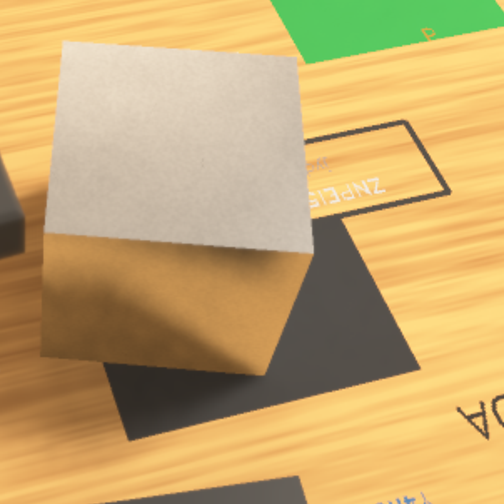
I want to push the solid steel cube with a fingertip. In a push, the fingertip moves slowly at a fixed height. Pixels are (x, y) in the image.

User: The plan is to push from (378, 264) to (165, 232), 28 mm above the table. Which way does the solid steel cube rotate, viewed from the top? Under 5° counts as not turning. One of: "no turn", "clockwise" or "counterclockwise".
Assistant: clockwise
